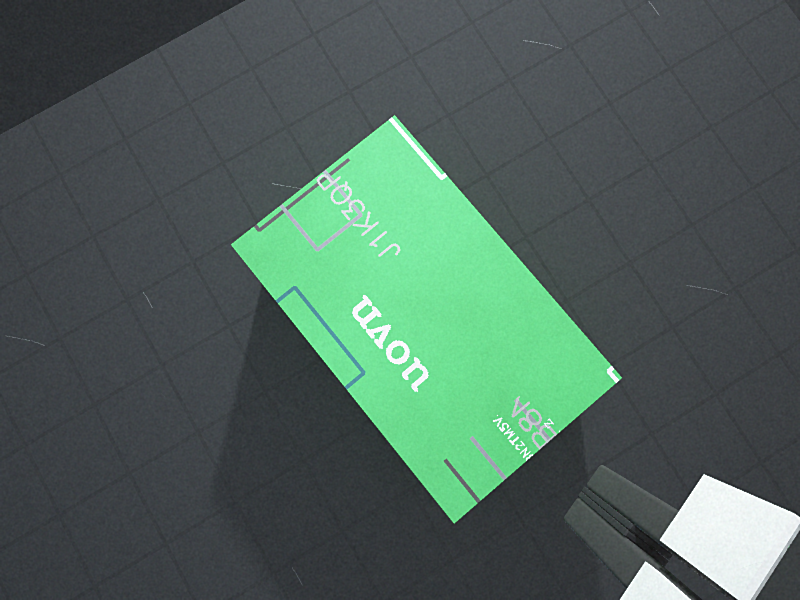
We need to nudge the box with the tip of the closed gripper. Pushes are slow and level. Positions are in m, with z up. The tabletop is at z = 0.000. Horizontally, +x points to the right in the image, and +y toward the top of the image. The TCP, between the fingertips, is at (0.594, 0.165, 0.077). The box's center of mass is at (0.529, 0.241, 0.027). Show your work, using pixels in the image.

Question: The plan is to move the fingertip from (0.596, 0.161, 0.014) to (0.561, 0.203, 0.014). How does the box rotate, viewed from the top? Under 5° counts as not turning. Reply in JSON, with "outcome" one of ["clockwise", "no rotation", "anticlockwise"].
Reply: Center of mass: (420, 314)
Path: (549, 468) to (480, 385)
Looking along the push, its line passes 0.001 m right of the center of mass.
That leaves almost no lever to turn it.
Answer: {"outcome": "no rotation"}
